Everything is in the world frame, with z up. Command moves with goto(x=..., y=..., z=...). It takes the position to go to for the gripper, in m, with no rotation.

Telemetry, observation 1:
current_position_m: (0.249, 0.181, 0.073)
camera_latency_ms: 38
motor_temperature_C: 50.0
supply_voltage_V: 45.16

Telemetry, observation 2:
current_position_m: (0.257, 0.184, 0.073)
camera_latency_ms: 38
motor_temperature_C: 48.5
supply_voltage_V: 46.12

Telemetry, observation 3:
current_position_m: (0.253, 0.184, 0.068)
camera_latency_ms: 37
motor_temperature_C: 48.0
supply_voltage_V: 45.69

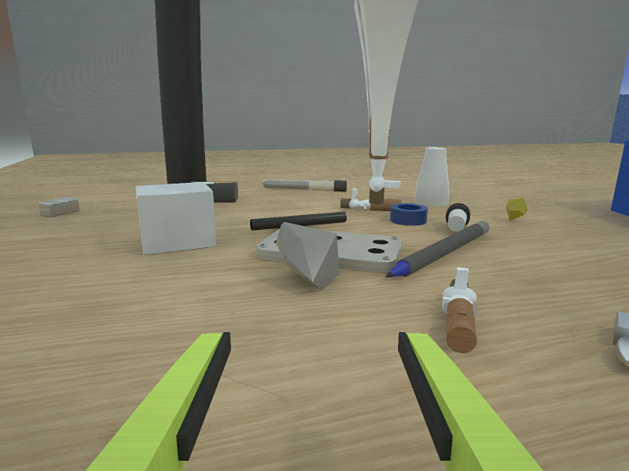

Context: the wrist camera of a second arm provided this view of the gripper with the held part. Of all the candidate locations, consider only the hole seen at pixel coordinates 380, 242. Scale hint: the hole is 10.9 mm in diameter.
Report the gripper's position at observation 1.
(0.249, 0.181, 0.073)
